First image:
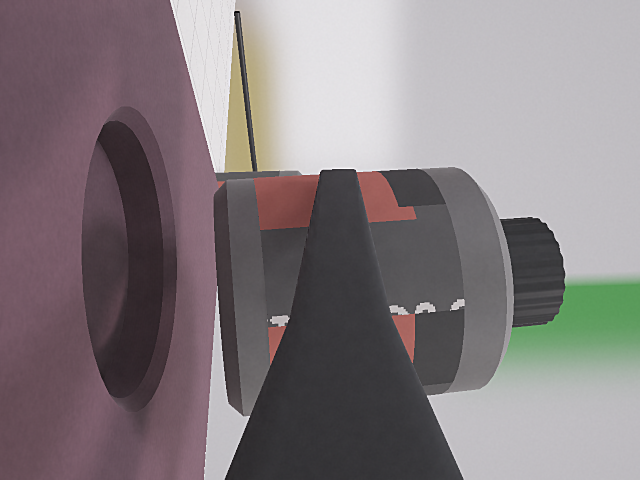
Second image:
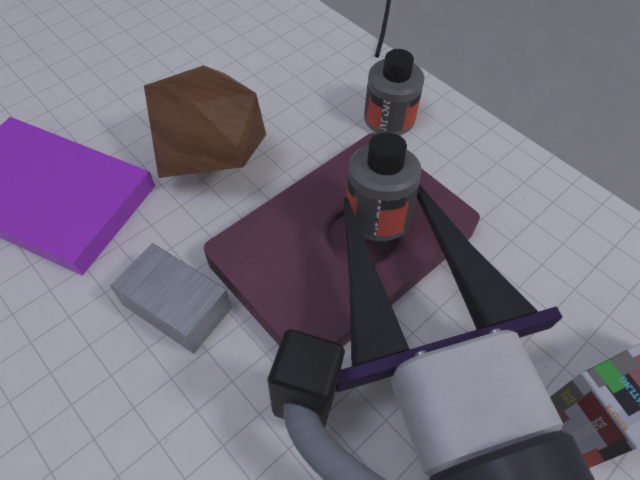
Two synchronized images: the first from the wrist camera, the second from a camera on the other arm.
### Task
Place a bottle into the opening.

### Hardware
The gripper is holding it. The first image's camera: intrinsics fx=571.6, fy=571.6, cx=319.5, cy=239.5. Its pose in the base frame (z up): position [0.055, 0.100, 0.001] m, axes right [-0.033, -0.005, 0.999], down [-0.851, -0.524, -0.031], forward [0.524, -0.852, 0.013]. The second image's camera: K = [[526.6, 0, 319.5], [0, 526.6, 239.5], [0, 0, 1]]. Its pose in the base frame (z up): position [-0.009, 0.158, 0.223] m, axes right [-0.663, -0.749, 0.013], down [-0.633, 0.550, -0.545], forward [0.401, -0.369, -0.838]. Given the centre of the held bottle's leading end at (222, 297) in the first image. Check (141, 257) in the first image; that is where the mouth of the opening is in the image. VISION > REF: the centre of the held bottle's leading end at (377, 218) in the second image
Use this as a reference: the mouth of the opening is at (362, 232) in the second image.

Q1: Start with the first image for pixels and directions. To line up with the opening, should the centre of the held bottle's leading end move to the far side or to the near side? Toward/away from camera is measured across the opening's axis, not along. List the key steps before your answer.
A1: The first image: leading end at (222, 297), opening at (141, 257)
The second image: leading end at (377, 218), opening at (362, 232)
Let g be the gap along the axis, d the offset away from the first image's camera, and s the offset downward in the first image
s ≈ 6.4 mm
In the first image it looks 11.8 mm out along the axis: 0.96 g + 0.29 d - 0.01 s = 11.8
In the second image it looks 8.7 mm out along the axis: 0.56 g + 0.81 d - 0.16 s = 8.7
Solving: g = 11.0 mm, d = 4.4 mm
=> near side
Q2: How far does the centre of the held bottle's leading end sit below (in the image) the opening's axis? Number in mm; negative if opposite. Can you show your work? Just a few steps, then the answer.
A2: Leading end at (222, 297), opening at (141, 257)
Gap along the axis ≈ 11.1 mm
Pushed straight in, it lands at (150, 299)
Its miss has a component of 42.1 px toward the bottom of the picture
Scale that way ≈ 6.62 px/mm
Offset = 42.1 / 6.62 = 6.4 mm
=> 6.4
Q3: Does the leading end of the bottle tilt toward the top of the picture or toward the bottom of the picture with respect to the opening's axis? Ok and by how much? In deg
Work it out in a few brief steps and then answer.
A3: Leading end at (222, 297)
50 mm back along its center line: (524, 271)
If it were straight, that would be at (543, 287)
The difference has a component of 15.3 px toward the top of the picture
At about 6.2 px/mm, that's 15.3 / 6.2 = 2.5 mm
Its back end leans asin(2.5 / 50) = 3° that way, so its leading end points toward the bottom of the picture
=> 3° down
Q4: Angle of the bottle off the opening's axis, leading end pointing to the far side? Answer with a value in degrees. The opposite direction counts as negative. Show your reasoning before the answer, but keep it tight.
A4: If it were straight, the bottle would be seen about 81° from end-on
It's seen about 88° from end-on
Its back end leans 88 - 81 = 7° to the far side, so its leading end points to the near side
=> -7
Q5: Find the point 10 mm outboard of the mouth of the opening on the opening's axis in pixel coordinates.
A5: (209, 255)
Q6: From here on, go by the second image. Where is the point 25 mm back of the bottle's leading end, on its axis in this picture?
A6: (382, 185)
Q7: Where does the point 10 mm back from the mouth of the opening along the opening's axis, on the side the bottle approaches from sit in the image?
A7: (364, 222)
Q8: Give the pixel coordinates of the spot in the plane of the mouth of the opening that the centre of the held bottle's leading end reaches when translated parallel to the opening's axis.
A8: (375, 230)
